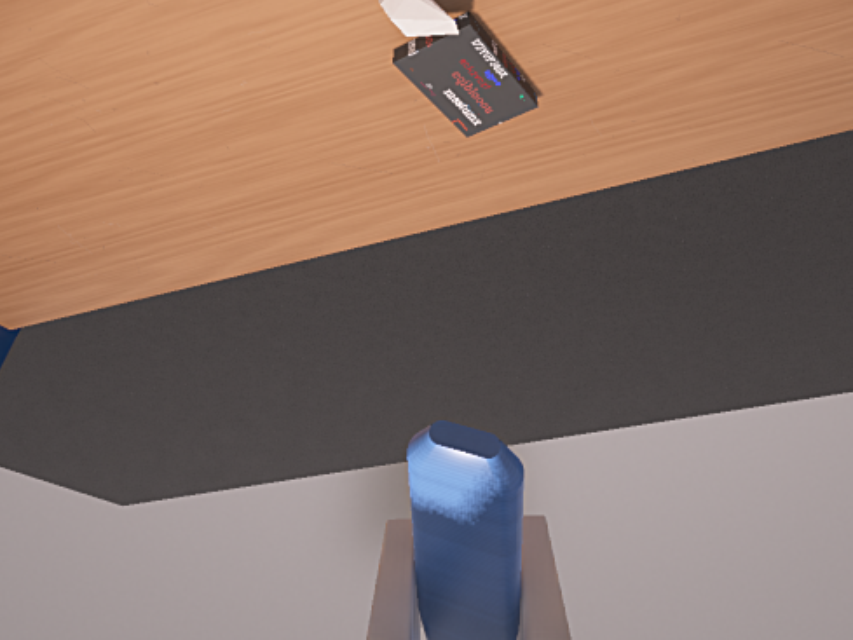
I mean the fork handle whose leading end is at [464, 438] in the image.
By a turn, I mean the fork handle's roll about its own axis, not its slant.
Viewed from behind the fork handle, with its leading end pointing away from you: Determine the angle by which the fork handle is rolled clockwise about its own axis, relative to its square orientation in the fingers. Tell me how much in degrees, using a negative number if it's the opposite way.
-17
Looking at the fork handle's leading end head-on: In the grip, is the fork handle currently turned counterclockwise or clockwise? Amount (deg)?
Clockwise, 17°
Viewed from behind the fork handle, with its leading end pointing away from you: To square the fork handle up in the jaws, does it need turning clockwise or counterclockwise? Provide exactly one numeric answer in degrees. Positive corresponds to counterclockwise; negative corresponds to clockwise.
-17
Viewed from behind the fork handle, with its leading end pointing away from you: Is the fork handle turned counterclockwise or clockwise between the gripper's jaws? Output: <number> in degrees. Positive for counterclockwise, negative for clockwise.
+17
